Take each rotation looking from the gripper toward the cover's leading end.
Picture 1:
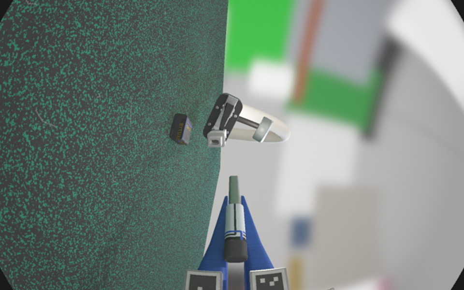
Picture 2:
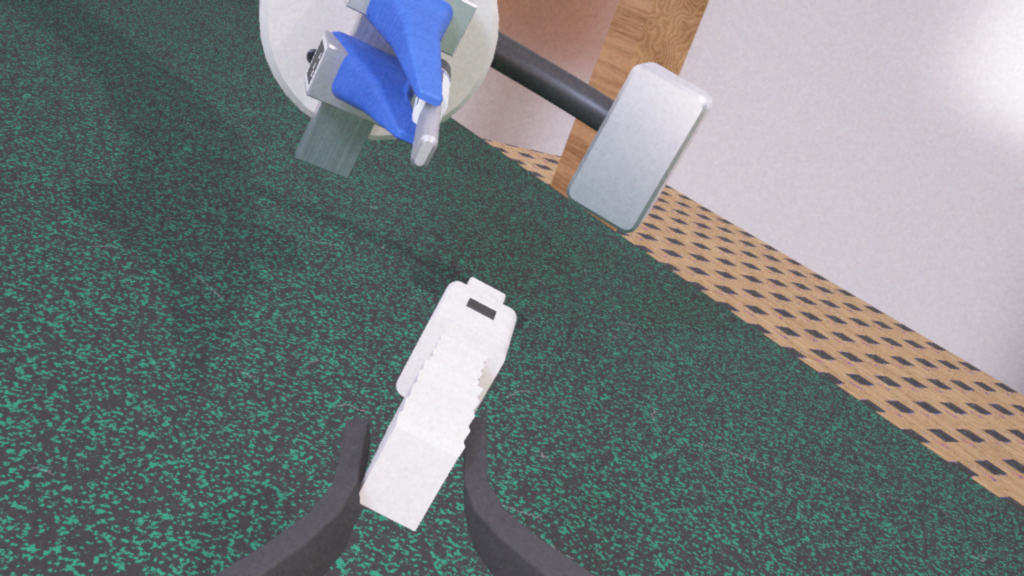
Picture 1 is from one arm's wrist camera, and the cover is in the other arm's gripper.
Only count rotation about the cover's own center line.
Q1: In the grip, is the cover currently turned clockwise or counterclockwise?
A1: Clockwise
